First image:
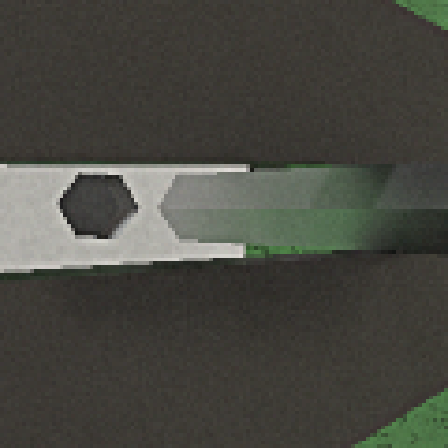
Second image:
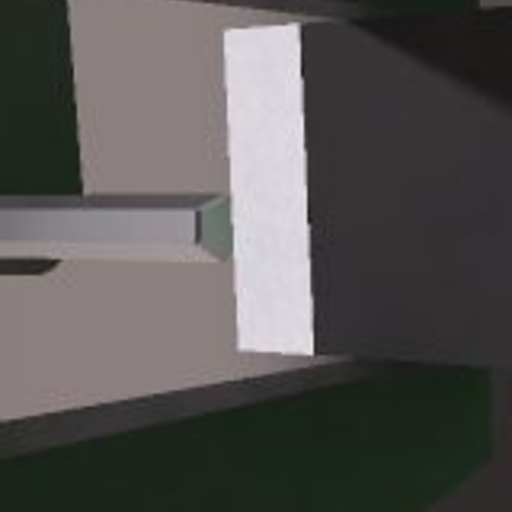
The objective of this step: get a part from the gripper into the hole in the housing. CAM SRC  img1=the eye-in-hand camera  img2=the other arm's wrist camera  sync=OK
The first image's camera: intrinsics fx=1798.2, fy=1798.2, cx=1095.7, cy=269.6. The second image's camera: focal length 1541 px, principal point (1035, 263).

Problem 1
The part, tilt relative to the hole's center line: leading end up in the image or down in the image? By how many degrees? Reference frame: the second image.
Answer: 0 degrees
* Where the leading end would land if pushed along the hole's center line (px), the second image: (362, 229)
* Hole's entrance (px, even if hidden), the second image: (362, 188)
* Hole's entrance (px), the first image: (98, 206)
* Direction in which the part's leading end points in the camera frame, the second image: [0.88, 0.02, -0.47]
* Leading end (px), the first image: (197, 207)
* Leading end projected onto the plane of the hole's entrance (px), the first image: (142, 207)
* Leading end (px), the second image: (226, 228)
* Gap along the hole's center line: 13.8 mm

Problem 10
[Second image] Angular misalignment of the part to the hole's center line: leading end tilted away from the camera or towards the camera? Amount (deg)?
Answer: 0 degrees
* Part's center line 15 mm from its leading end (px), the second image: (95, 226)
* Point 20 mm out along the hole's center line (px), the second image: (170, 189)

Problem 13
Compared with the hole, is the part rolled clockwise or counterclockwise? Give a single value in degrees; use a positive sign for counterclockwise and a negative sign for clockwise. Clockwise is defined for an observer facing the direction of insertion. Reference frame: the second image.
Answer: 5
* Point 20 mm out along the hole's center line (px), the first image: (178, 206)
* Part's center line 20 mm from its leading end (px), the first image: (299, 207)

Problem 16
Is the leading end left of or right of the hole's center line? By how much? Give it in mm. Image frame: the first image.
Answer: 2.7 mm right

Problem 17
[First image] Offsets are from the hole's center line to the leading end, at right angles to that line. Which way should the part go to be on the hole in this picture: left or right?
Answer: left
